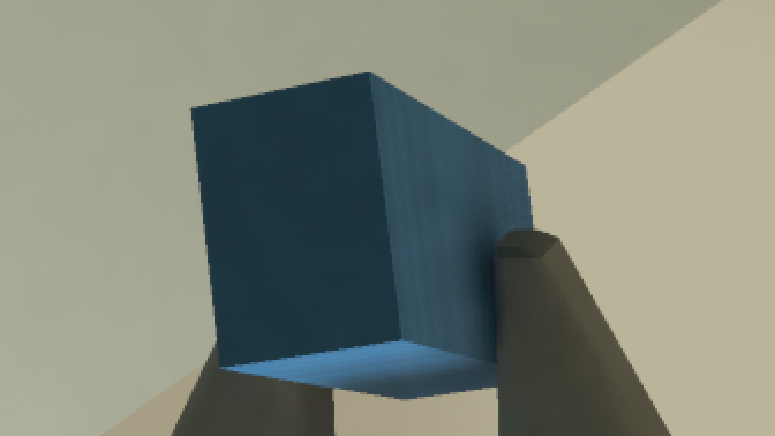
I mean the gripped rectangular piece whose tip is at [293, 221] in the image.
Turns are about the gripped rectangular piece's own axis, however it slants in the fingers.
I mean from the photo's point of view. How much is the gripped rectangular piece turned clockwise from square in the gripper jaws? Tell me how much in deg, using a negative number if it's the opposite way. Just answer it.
-8.7
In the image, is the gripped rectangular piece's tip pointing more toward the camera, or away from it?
toward
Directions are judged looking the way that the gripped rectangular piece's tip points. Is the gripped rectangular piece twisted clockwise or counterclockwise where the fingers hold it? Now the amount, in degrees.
8.7° clockwise
